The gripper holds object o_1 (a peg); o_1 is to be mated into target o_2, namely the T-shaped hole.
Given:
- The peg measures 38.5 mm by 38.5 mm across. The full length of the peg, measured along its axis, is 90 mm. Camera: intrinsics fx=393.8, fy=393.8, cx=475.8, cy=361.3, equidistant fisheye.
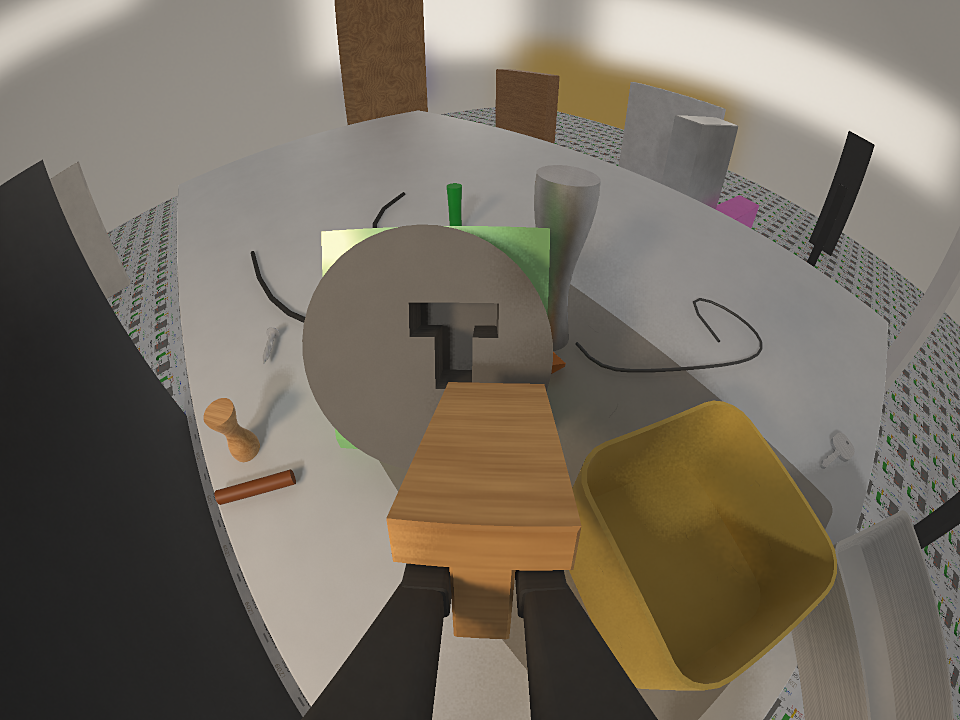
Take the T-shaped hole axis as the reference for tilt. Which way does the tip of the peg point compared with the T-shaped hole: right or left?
Right
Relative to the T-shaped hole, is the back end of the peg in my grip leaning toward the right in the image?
No
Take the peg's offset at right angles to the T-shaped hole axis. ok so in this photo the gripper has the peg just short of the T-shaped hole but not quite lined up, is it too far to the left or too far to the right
too far to the right
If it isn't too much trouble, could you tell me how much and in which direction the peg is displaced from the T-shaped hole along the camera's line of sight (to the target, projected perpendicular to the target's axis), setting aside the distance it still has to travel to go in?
23.7 mm away from the camera
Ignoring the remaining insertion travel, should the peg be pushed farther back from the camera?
No.
